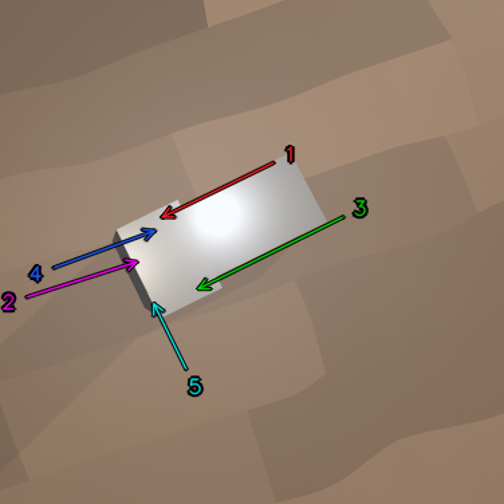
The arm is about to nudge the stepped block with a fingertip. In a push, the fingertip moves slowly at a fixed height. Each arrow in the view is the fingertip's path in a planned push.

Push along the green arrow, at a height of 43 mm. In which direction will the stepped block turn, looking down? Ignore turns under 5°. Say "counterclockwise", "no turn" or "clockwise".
clockwise

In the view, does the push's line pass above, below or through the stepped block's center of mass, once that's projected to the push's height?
Below it

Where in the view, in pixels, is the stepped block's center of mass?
(194, 243)

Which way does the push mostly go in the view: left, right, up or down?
left

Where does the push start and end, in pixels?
From (343, 217) to (198, 288)
